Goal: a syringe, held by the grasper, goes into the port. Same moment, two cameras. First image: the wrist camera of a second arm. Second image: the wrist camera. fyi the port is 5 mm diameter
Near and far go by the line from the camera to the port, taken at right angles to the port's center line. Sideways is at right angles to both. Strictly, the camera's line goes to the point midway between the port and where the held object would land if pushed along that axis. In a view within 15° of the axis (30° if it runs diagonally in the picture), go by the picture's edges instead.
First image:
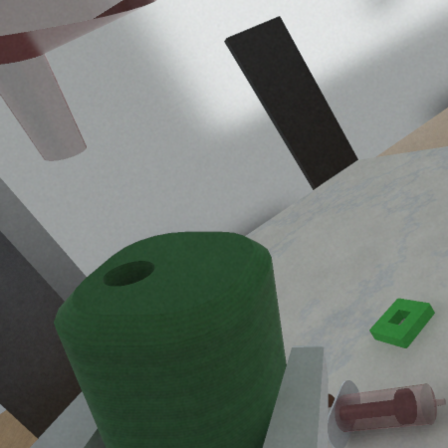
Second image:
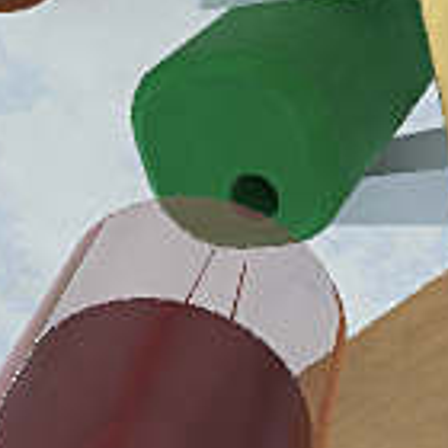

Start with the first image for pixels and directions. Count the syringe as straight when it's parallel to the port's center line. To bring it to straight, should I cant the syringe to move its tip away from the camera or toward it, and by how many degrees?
Tip toward the camera, 6.7°
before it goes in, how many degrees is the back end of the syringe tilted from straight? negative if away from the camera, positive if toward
+6.7°
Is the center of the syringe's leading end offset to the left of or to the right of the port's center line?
Left
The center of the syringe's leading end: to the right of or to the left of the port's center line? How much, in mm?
Left, 1.9 mm
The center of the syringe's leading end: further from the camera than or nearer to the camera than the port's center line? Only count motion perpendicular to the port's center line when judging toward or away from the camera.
Nearer
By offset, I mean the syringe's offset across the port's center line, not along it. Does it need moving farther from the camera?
Yes.
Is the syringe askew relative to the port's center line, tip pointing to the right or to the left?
Right
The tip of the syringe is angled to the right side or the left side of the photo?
It is angled to the right side.
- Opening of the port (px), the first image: [129, 273]
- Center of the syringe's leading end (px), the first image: [65, 152]
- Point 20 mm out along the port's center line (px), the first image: [71, 85]
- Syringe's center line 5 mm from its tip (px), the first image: [34, 97]
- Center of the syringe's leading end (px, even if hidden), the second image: [227, 262]
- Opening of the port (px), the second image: [254, 197]
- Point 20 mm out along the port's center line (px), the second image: [171, 292]
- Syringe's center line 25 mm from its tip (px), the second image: [164, 425]
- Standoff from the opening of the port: 14.6 mm
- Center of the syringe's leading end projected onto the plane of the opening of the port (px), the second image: [283, 195]
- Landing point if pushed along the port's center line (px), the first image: [111, 289]
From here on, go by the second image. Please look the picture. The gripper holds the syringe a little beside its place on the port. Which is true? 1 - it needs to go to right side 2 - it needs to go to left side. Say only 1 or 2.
2
